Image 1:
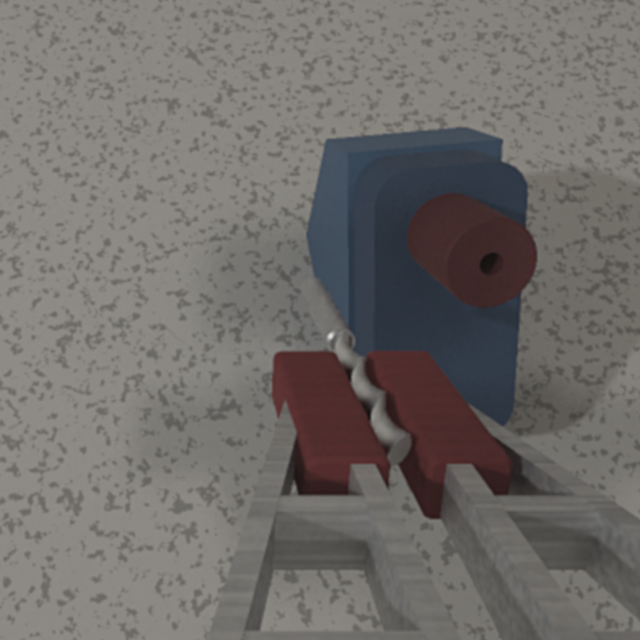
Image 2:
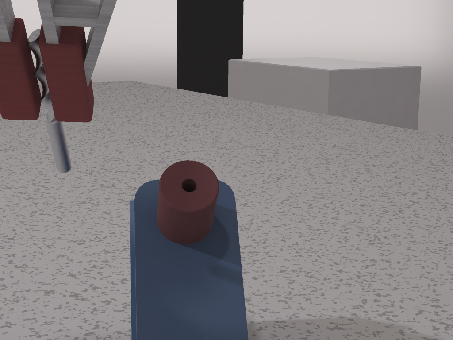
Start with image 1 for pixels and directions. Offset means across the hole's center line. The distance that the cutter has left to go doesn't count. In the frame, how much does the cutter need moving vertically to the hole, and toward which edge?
1.3 mm, toward the top edge
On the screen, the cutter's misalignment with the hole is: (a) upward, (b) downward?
(b) downward
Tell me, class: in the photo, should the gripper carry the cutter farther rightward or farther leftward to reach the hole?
It should carry it farther rightward.
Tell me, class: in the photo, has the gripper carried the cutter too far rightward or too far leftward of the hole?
It has carried it too far leftward.
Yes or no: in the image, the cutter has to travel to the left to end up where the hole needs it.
No
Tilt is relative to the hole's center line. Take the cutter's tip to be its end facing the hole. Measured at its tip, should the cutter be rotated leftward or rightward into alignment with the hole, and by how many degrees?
Leftward, 2°
